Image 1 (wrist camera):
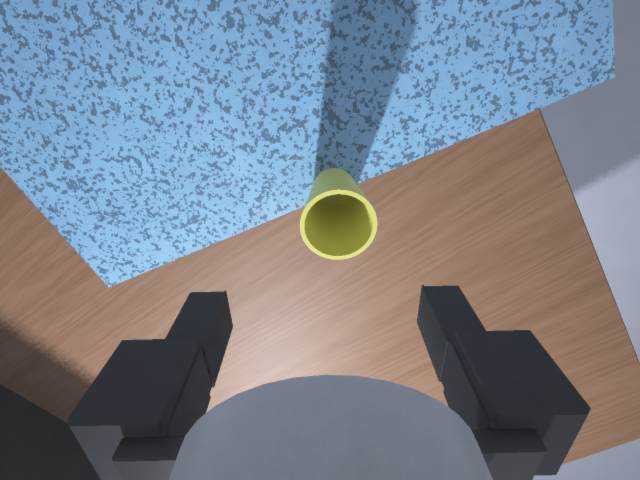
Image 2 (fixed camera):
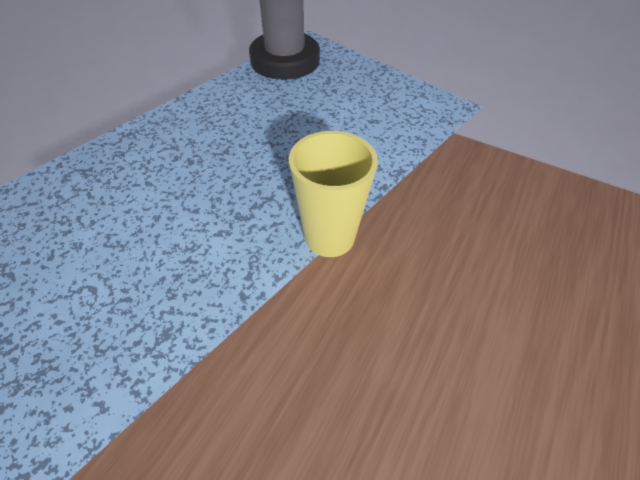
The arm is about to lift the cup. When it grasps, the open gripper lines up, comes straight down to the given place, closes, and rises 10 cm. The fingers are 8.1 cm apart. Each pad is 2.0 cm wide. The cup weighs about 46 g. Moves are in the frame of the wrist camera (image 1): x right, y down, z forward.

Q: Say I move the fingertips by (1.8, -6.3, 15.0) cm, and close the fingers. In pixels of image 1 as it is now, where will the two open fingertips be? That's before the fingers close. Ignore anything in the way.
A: (296, 201) and (389, 198)

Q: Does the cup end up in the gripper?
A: Yes
